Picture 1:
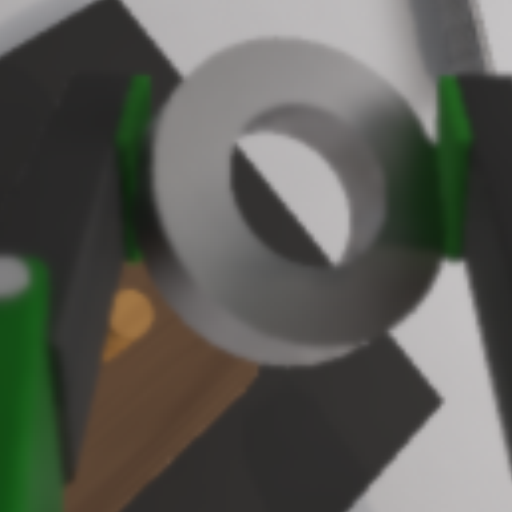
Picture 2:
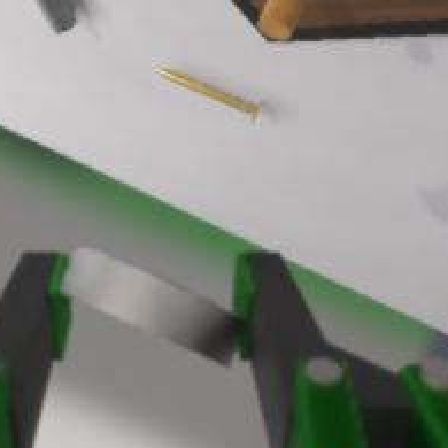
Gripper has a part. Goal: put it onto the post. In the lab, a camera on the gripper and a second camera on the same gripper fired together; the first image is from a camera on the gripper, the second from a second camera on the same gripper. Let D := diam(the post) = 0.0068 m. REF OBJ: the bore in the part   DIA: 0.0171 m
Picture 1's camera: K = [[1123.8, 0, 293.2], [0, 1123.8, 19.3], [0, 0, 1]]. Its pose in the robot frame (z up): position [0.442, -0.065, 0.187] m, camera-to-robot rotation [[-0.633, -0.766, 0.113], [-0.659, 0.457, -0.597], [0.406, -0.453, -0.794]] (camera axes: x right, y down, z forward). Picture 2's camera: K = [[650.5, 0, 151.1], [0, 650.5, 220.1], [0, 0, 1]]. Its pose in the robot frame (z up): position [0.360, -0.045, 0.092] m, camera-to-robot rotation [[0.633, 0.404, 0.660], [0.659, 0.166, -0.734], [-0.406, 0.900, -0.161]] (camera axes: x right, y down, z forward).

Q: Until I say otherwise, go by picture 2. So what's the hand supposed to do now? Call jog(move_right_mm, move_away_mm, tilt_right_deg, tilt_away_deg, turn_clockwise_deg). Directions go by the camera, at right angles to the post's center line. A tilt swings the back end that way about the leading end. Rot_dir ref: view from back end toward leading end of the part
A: jog(-0.1, 2.3, 0, 0, 0)
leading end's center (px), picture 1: (276, 209)
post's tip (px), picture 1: (130, 313)
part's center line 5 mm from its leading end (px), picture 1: (296, 193)
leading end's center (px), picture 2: (161, 285)
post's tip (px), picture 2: (274, 29)
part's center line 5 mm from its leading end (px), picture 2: (150, 312)
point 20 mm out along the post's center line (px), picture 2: (234, 120)
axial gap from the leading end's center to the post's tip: 54 mm
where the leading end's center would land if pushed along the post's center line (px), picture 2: (277, 23)
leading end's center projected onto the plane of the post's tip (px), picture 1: (128, 329)

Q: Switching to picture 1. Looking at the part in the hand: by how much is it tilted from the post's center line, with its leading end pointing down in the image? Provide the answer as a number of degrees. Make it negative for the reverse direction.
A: 0
